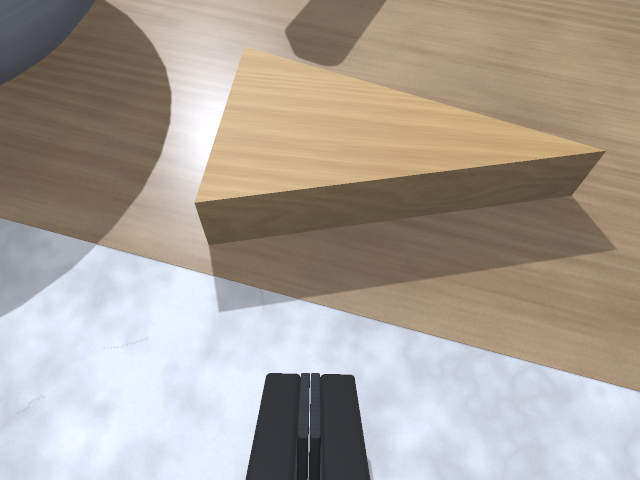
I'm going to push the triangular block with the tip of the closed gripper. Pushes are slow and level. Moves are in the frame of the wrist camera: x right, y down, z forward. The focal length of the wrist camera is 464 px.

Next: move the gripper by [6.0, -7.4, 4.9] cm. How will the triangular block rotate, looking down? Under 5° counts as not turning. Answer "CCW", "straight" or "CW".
CCW
